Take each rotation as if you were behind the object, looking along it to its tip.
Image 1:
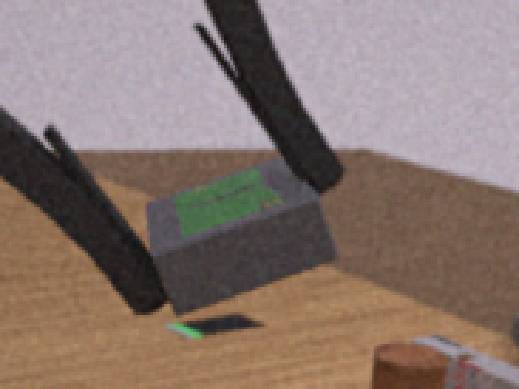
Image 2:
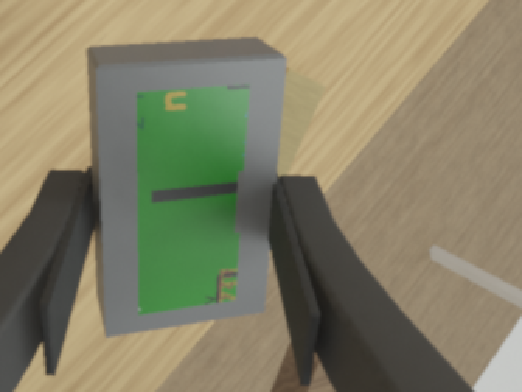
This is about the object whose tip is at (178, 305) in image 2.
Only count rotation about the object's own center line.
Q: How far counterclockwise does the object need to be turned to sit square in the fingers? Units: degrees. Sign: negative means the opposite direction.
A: -16
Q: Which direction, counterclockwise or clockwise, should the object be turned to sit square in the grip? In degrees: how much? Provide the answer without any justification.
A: 16° clockwise
